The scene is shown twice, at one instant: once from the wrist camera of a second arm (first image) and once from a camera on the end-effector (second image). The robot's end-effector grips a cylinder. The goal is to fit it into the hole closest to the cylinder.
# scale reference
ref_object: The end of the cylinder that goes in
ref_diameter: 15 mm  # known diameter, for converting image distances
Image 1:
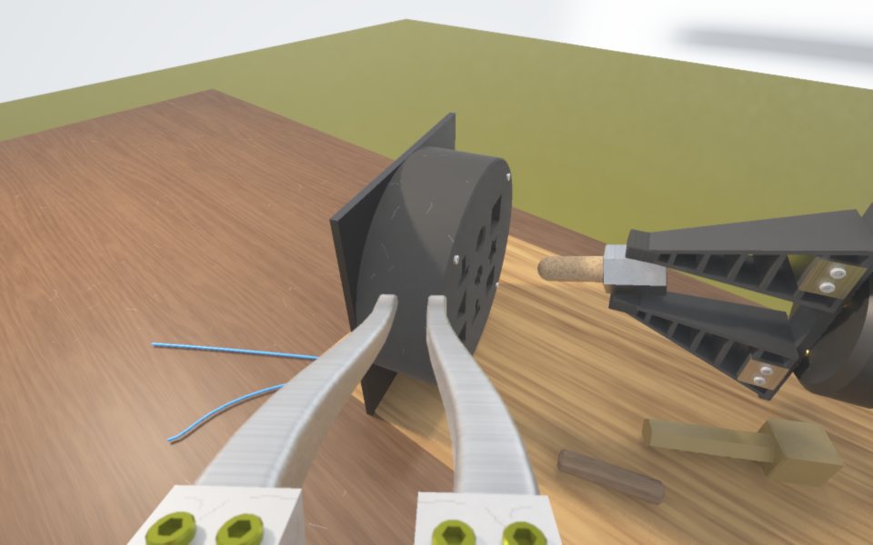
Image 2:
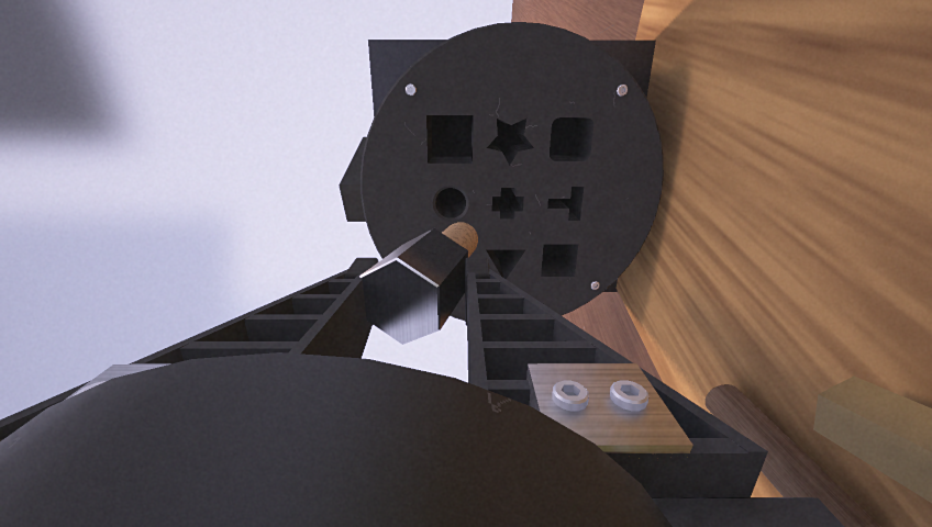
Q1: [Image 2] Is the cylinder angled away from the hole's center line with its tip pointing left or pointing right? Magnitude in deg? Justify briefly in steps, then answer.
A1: Tip at (465, 235)
50 mm back along its center line: (424, 277)
If it were straight, that would be at (466, 280)
The difference has a component of 42.4 px left
At about 3.07 px/mm, that's 42.4 / 3.07 = 13.8 mm
Its tail end leans asin(13.8 / 50) = 16° that way, so its tip points right
Final answer: right, 16°

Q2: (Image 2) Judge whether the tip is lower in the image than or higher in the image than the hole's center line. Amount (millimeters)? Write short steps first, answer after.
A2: Tip at (465, 235), hole at (450, 203)
Gap along the axis ≈ 38.6 mm
Pushed straight in, it lands at (464, 213)
Its miss has a component of 9.9 px down in the image
Scale that way ≈ 1.85 px/mm
Offset = 9.9 / 1.85 = 5.4 mm
Final answer: lower, 5.4 mm

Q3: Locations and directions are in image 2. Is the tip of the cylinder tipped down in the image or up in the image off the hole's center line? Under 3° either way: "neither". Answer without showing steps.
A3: neither
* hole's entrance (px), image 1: (481, 240)
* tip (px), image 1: (538, 268)
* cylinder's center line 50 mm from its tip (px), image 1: (627, 269)
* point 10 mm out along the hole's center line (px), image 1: (496, 243)
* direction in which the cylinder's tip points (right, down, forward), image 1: [-0.88, -0.01, 0.47]
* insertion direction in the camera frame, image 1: [-0.92, -0.23, 0.31]
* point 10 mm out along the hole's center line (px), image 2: (450, 208)
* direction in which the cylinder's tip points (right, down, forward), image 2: [0.27, -0.35, 0.90]
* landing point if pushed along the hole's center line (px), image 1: (477, 254)

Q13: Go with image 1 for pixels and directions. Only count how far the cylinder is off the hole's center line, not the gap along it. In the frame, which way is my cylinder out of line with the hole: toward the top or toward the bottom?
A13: bottom

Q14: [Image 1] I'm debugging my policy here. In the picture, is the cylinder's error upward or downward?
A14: Downward
